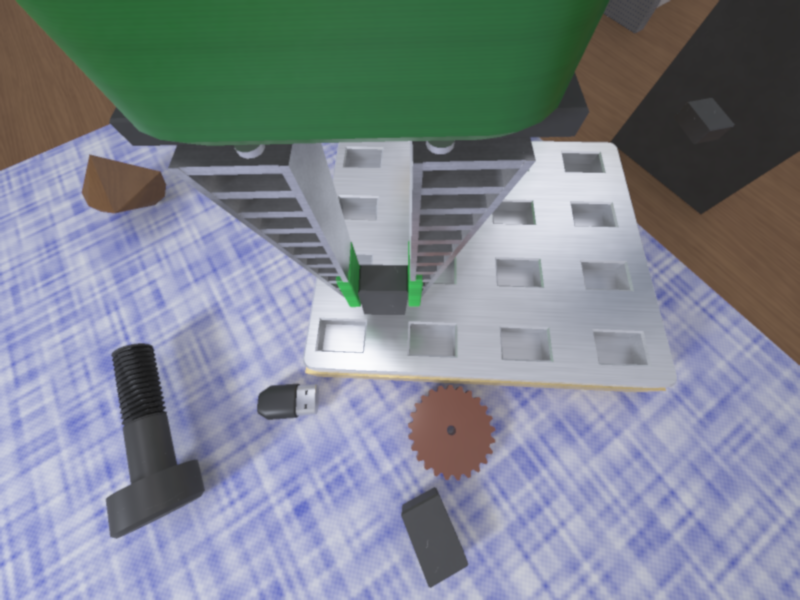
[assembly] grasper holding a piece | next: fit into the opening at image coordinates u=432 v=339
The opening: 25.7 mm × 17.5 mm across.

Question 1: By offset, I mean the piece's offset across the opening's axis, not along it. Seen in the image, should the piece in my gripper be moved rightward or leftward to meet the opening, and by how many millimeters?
Rightward, 26.6 mm
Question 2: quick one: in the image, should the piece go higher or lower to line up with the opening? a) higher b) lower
b
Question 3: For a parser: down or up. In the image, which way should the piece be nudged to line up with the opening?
down
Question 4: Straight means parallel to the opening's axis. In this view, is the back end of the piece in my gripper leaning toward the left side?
No
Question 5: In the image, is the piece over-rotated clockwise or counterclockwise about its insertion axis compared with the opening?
counterclockwise
